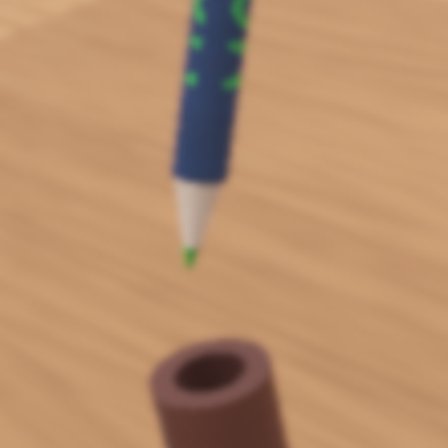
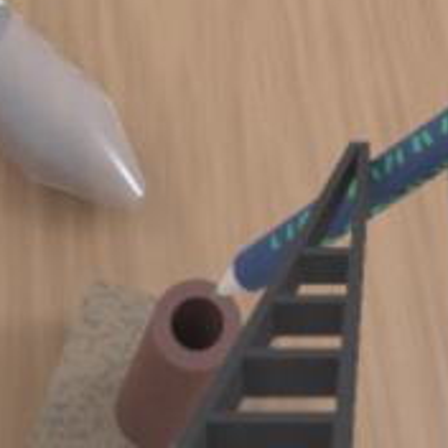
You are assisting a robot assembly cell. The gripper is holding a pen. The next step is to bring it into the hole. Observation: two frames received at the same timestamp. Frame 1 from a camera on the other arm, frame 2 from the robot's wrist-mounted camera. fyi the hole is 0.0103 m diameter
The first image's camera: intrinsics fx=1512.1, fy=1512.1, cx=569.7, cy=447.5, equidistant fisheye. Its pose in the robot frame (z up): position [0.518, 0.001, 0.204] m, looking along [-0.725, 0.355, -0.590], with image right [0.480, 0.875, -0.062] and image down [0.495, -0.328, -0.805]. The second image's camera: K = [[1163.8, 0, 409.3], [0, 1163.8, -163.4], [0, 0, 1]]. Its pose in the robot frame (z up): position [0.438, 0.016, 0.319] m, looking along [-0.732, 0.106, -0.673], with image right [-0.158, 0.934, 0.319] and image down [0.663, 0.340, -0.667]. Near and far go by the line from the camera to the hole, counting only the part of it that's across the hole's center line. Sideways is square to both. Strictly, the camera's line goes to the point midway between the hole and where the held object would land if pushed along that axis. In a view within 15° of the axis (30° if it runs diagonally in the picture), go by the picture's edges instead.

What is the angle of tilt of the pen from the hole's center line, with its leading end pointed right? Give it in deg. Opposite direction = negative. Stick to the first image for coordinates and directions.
-18
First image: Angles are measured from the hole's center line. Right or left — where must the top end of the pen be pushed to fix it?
It must be pushed to the left.
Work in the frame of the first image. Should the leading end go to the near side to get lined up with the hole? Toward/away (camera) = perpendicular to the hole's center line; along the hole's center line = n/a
No
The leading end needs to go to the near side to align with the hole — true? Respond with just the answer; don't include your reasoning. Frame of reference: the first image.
No
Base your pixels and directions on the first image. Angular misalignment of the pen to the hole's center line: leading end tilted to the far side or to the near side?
Near side
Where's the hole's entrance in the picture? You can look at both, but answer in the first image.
(209, 372)
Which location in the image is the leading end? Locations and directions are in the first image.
(189, 267)
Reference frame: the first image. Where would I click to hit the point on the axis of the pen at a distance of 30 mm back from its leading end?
(217, 39)
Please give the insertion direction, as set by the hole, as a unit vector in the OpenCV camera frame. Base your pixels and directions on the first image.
[0.06, 0.80, 0.59]
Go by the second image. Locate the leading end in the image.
(214, 295)
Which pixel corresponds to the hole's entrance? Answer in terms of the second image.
(197, 323)
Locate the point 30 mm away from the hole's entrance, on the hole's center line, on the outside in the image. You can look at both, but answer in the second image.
(231, 256)
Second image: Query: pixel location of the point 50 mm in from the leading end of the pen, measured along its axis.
(381, 182)
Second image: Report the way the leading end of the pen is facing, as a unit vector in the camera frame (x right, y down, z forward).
[-0.61, 0.57, 0.55]
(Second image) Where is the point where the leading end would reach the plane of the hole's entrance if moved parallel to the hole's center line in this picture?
(195, 331)
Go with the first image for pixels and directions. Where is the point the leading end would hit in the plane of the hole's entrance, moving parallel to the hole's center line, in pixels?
(213, 376)
